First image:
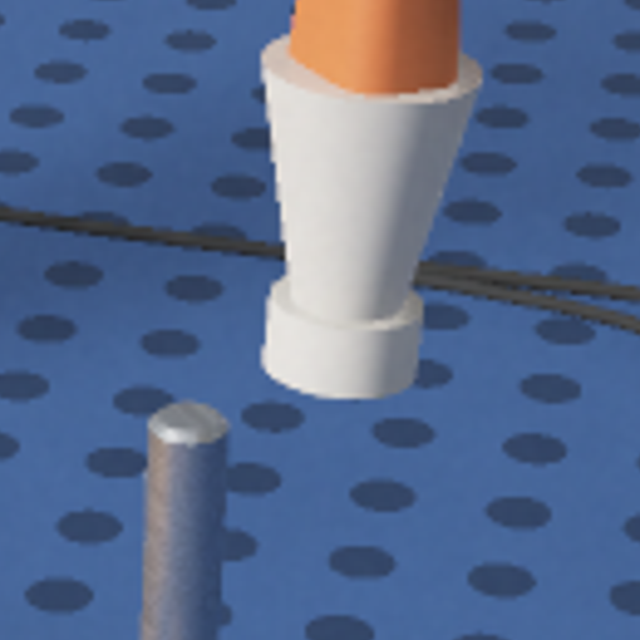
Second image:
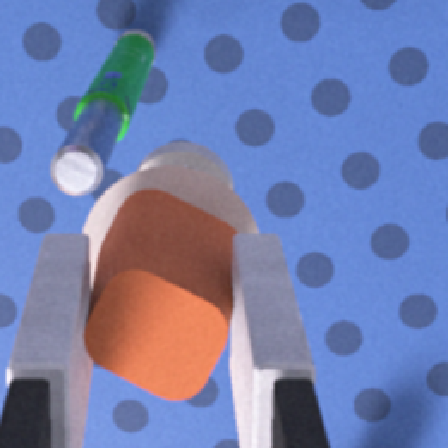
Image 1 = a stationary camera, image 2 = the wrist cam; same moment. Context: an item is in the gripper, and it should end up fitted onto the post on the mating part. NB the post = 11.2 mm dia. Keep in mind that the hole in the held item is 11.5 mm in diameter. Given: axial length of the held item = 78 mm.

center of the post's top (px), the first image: (188, 416)
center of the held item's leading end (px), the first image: (339, 369)
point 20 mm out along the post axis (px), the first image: (194, 287)
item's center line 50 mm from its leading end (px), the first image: (377, 12)
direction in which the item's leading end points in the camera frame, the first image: [-0.05, 0.90, 0.43]
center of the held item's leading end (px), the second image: (183, 192)
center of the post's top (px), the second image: (75, 171)
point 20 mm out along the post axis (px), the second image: (61, 202)
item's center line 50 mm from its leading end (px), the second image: (168, 269)
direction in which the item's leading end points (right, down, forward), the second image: [0.06, -0.13, 0.99]
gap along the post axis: 14.7 mm
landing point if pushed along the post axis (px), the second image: (186, 171)
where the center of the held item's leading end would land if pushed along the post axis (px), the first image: (333, 465)
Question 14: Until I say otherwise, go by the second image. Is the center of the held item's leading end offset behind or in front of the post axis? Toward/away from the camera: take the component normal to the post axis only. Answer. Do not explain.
in front
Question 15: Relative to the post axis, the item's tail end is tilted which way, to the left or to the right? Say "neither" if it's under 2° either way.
neither
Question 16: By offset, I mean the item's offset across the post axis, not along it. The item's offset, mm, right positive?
22.0 mm
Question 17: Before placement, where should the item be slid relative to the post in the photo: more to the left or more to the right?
It should be slid more to the left.
